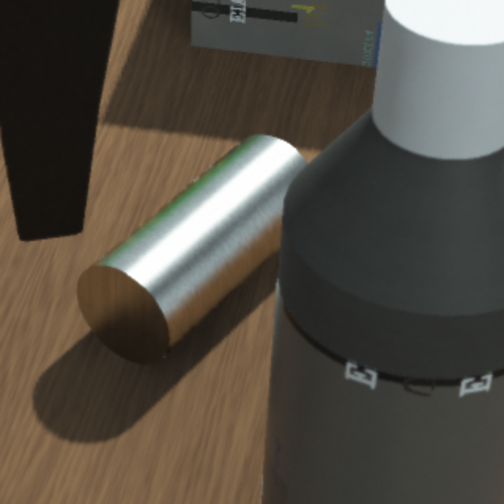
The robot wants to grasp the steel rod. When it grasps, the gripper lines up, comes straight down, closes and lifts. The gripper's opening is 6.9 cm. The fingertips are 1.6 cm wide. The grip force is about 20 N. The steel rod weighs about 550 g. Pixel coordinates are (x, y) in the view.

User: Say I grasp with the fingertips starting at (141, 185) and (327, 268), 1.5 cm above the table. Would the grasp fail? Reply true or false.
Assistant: false
